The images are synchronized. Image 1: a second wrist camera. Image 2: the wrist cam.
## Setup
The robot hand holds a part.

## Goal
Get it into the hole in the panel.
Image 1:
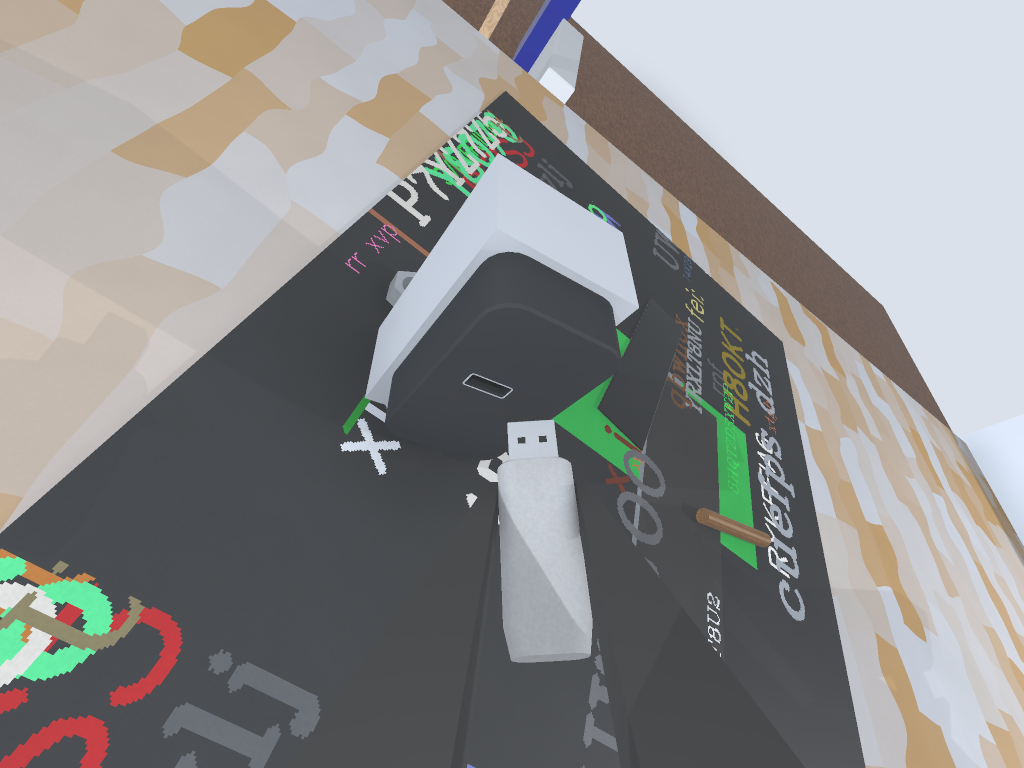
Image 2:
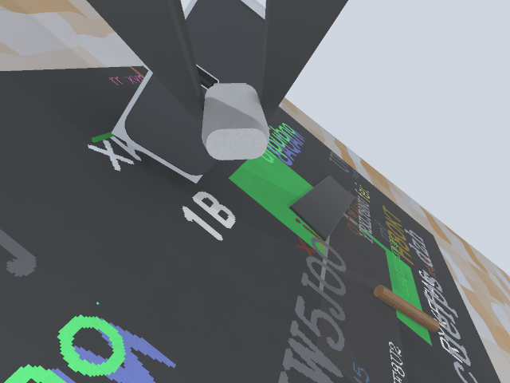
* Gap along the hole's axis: 11.7 mm
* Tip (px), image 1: (530, 425)
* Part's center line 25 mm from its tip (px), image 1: (538, 517)
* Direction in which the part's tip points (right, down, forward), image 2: [-0.09, -0.49, 0.87]
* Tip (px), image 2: (230, 89)
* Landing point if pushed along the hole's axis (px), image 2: (230, 80)
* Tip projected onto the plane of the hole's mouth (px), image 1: (529, 388)
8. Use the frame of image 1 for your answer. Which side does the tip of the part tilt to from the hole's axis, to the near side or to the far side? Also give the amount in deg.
1° to the far side
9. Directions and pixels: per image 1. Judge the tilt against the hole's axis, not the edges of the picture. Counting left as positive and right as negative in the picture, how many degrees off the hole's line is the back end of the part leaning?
-2°
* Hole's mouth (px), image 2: (201, 77)
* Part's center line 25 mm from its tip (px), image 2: (232, 109)
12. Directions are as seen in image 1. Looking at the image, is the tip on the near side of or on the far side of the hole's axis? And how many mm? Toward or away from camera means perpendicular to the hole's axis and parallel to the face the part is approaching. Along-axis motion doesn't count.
1.1 mm to the far side
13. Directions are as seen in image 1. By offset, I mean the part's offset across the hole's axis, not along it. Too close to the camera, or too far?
Too far.
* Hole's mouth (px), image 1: (488, 386)
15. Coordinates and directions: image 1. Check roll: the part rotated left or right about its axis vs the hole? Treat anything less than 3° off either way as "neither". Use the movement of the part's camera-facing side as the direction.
Left
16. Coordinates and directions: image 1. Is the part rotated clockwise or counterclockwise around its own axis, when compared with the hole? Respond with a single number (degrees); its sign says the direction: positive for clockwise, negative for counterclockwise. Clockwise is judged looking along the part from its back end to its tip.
-37
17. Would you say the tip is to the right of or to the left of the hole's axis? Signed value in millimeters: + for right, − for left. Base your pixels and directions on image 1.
11.2
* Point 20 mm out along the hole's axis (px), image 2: (197, 91)
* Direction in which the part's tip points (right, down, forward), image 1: [-0.04, -0.80, 0.60]
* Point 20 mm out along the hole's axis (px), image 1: (486, 451)
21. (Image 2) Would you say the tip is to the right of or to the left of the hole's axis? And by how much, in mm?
11.2 mm right
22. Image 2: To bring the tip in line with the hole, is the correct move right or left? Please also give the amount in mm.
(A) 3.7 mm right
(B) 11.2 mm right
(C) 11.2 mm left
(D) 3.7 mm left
C
